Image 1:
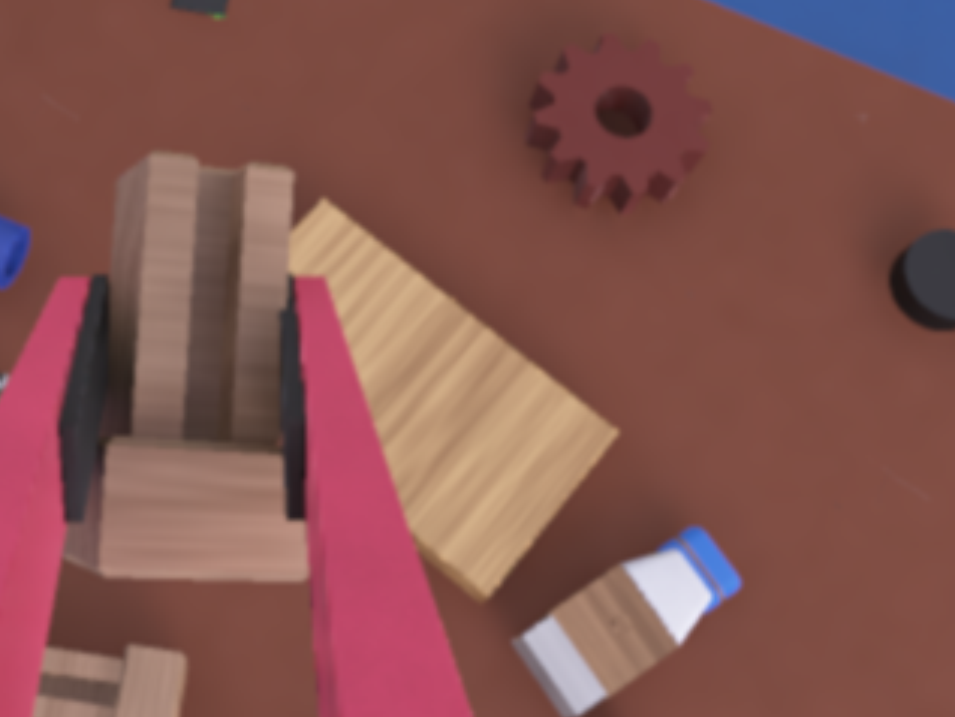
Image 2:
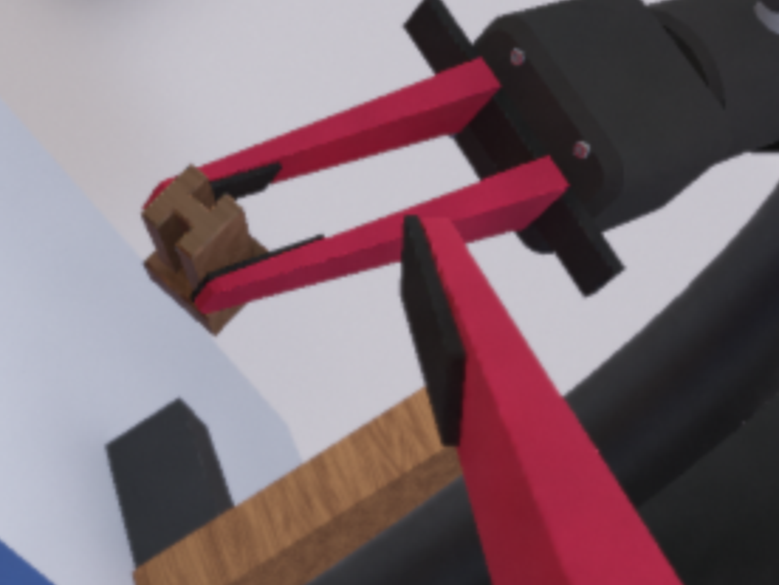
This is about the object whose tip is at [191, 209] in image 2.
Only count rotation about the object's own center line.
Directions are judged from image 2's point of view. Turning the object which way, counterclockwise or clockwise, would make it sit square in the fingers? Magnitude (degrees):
Clockwise, 18°
